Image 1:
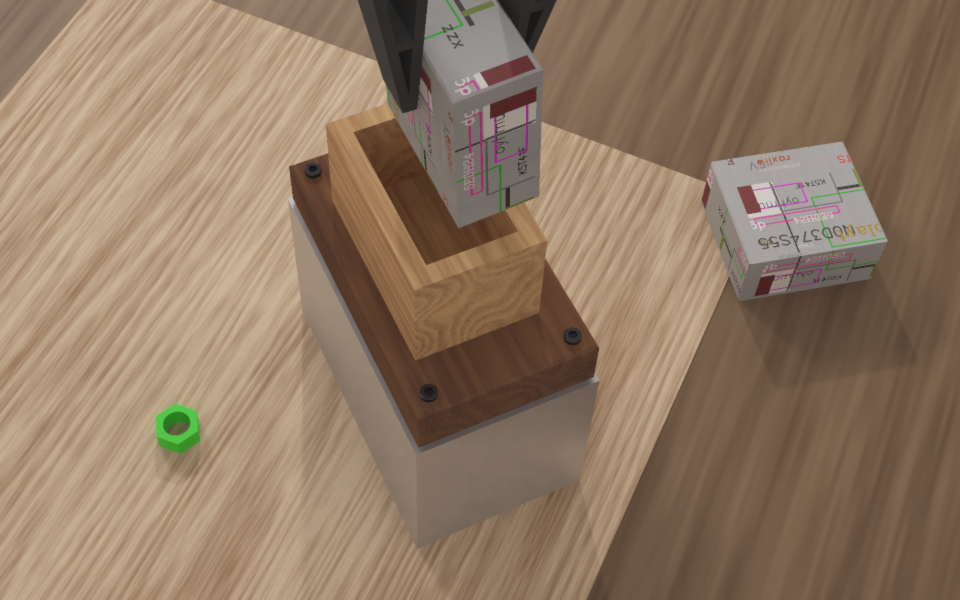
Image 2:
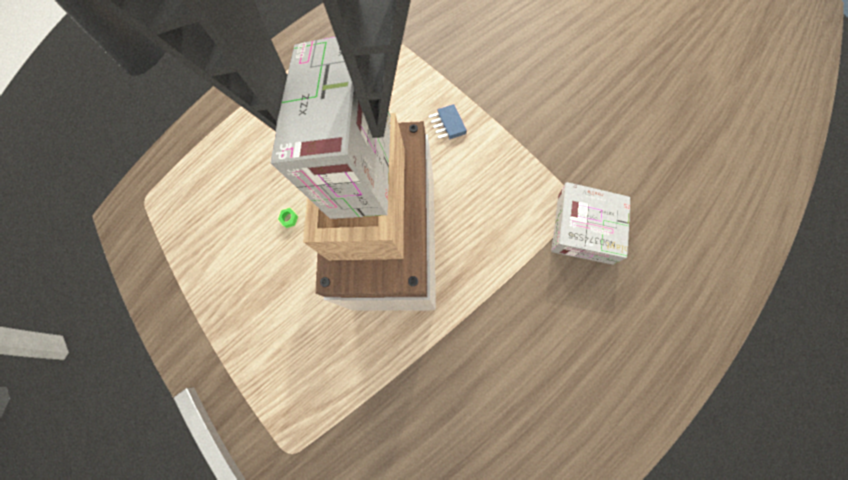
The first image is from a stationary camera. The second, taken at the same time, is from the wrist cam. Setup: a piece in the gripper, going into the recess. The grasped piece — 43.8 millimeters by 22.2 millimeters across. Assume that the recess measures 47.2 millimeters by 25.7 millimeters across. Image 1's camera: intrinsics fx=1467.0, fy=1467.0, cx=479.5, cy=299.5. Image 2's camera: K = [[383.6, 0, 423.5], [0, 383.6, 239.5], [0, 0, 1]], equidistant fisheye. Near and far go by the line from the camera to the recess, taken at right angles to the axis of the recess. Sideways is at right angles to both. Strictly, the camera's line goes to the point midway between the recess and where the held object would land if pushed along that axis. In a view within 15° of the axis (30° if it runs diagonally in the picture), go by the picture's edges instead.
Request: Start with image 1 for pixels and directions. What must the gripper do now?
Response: Tilt the piece's top 3° right, pivoting on its lower end. Shift the piece 7.1 mm left and 2.1 mm toward the camera. Then slide it straight in.
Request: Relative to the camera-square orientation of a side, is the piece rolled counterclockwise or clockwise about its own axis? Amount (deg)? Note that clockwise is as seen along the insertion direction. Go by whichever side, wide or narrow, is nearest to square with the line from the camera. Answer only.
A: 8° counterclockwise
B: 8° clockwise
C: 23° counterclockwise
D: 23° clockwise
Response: C
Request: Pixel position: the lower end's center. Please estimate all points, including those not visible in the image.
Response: (461, 150)
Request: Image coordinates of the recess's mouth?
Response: (433, 180)
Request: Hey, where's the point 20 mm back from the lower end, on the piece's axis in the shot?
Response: (459, 100)
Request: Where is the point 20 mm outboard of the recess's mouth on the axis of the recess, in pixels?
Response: (434, 131)
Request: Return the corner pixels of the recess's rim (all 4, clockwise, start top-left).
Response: (353, 132), (441, 102), (517, 231), (426, 265)
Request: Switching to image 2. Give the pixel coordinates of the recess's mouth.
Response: (350, 173)
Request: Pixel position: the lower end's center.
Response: (361, 164)
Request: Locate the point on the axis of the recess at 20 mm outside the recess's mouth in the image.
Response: (336, 151)
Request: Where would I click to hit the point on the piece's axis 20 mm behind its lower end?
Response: (346, 139)
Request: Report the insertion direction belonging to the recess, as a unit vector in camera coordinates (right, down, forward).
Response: [0.08, 0.26, 0.96]
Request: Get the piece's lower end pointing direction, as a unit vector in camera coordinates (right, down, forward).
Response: [0.13, 0.26, 0.96]
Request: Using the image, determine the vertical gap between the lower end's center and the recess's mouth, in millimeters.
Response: 9.9 mm
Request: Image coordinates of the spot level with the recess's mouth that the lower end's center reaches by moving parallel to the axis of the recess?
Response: (367, 175)
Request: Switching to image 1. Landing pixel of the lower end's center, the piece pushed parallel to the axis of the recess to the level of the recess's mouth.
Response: (461, 174)
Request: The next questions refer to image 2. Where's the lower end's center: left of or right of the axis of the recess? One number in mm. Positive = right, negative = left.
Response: 5.9
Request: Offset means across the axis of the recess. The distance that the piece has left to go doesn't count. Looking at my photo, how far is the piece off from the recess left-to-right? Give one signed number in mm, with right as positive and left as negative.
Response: +5.9 mm
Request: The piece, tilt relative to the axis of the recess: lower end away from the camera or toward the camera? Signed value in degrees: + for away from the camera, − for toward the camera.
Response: -1
